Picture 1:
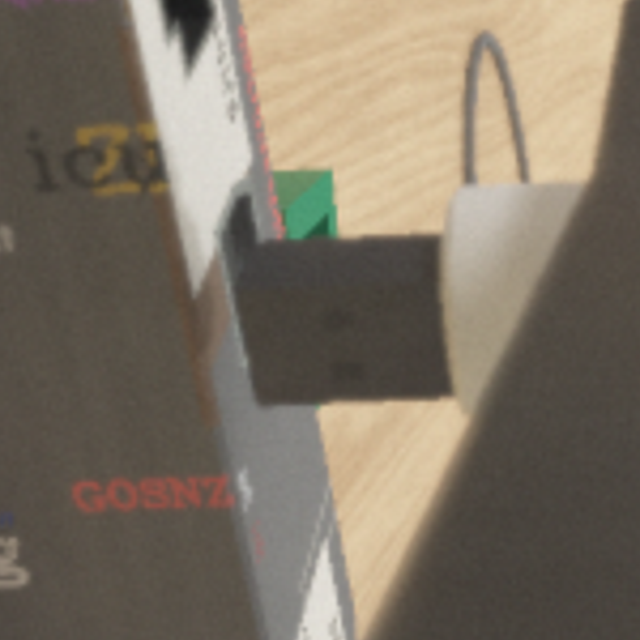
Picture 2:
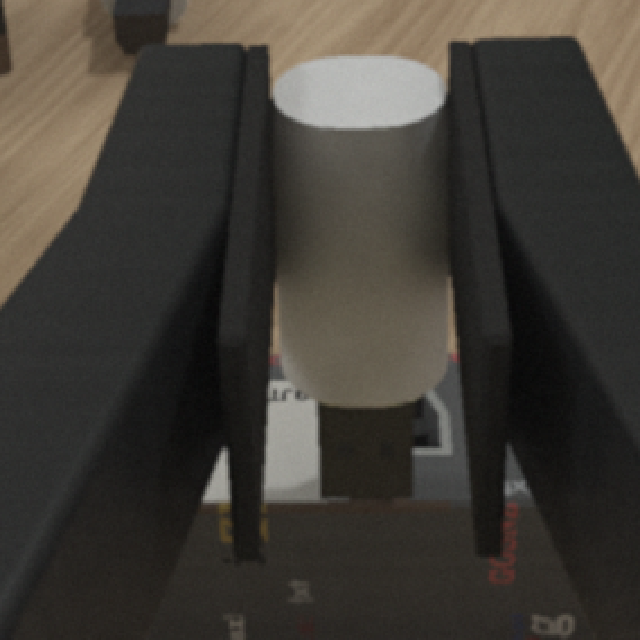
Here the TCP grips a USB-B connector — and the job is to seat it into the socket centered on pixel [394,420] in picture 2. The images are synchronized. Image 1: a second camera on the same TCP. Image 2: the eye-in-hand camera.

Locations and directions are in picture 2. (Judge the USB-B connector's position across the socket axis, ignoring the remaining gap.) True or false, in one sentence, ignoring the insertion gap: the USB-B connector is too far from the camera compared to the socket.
False, it is not too far from the camera.
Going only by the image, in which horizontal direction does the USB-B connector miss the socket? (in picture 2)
Leftward
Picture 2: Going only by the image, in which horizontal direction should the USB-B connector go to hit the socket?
Rightward
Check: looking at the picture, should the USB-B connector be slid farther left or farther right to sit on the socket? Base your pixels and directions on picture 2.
Farther right
